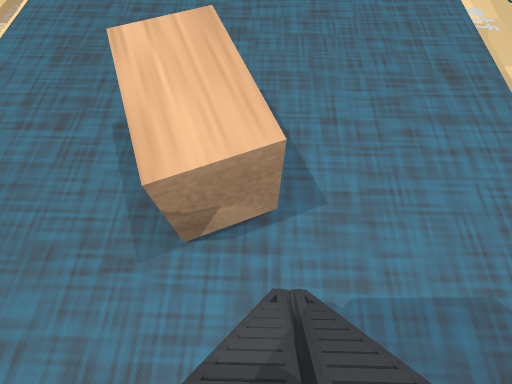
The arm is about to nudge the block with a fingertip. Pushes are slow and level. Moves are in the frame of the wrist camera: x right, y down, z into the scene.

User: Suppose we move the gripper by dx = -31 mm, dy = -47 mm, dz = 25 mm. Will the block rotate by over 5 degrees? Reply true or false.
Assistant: false
